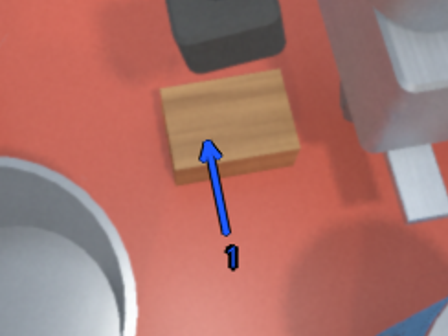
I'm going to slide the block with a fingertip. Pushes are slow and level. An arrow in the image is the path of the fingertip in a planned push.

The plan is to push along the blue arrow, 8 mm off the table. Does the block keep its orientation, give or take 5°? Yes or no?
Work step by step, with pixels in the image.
The push goes from (226, 232) to (207, 143).
In the image, it goes mostly up.
The center of mass is at (227, 127).
The push's line passes left of the center of mass.
Pushing up, left of the center of mass, turns it clockwise.
Answer: No
